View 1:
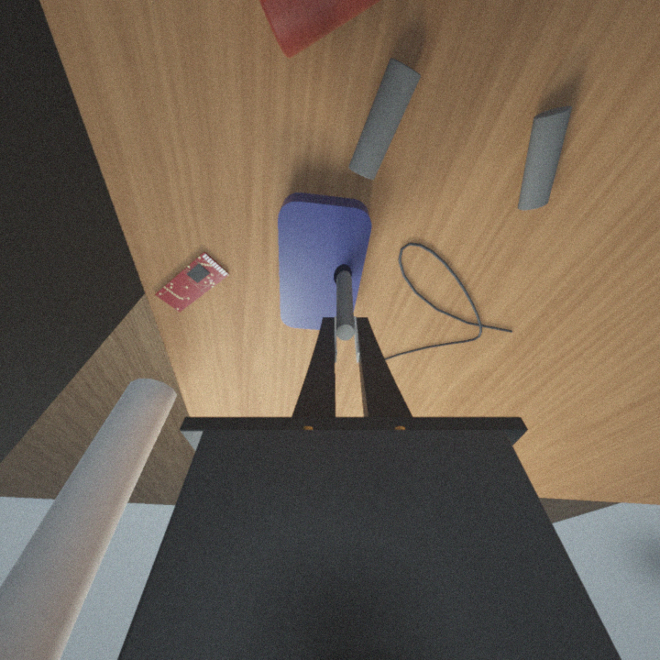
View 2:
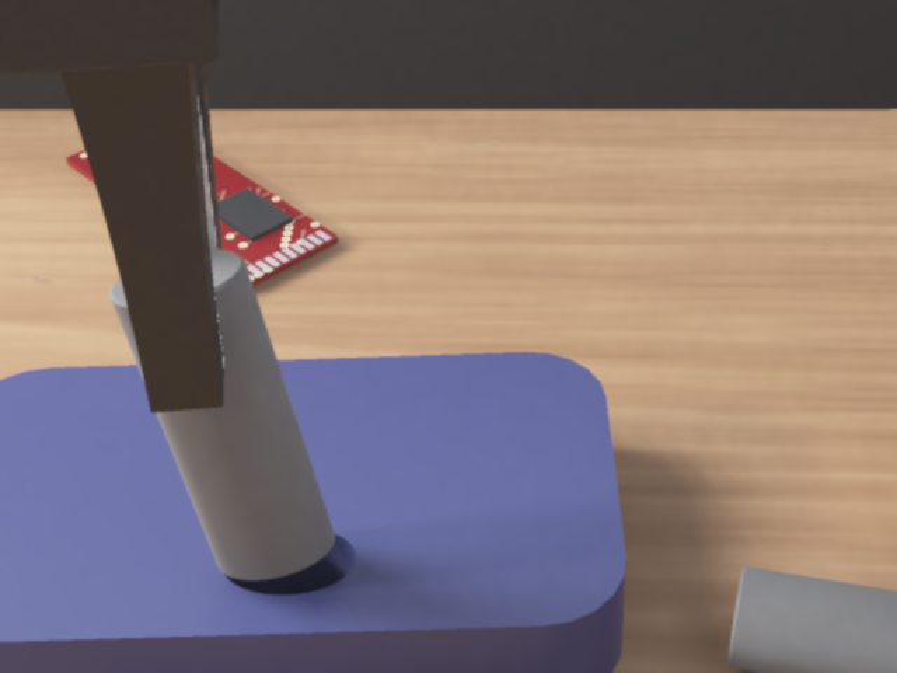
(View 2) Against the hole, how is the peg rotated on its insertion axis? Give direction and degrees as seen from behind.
Anticlockwise 6°
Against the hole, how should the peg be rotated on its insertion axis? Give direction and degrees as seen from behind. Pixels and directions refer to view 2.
Clockwise 6°
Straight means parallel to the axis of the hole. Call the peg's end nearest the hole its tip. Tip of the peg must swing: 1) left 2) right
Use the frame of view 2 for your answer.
1
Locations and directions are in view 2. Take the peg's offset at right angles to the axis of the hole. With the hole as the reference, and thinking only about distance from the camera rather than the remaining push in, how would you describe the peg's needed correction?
Further from the camera
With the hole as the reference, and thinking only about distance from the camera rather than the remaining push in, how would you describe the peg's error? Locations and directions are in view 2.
Closer to the camera than the target
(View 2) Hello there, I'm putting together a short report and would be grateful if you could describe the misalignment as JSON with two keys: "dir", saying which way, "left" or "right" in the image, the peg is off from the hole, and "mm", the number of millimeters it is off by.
{"dir": "left", "mm": 1.4}
